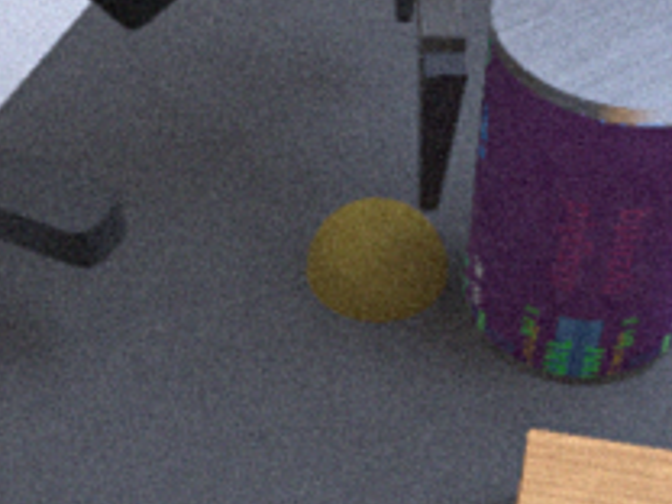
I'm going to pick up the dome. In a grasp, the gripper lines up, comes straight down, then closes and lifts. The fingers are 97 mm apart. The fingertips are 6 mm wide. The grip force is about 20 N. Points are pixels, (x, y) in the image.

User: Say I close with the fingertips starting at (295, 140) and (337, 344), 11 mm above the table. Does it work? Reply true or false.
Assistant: false
